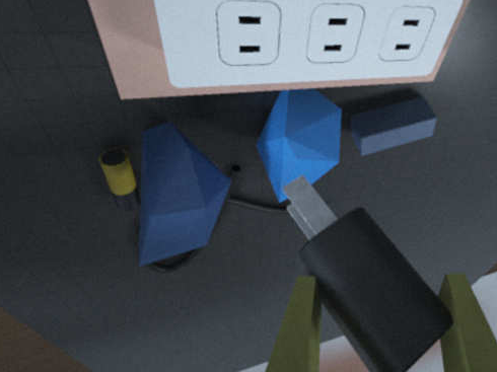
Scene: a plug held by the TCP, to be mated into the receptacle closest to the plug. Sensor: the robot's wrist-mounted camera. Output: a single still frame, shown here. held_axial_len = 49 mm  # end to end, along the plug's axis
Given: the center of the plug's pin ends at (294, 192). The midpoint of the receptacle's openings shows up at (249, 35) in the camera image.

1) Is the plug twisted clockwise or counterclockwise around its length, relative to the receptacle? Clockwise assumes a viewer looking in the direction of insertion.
counterclockwise
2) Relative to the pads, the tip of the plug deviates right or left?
left
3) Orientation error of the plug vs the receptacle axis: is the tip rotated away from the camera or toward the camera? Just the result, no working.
toward
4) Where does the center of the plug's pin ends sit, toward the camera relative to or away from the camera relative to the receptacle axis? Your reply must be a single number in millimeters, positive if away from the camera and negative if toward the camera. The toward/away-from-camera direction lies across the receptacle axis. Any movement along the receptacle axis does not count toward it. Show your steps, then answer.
Tip at (294, 192), receptacle at (249, 35)
Gap along the axis ≈ 72.9 mm
Pushed straight in, it lands at (250, 38)
Its miss has a component of 3.7 px away from the camera
Scale that way ≈ 2.27 px/mm
Offset = 3.7 / 2.27 = 1.6 mm
=> 1.6
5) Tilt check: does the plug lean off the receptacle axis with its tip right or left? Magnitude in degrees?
19° left
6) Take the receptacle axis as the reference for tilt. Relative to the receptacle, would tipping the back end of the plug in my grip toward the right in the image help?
No
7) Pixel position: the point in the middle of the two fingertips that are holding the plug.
(380, 289)
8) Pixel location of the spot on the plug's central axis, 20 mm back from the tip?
(337, 250)
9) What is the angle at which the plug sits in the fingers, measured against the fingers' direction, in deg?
41
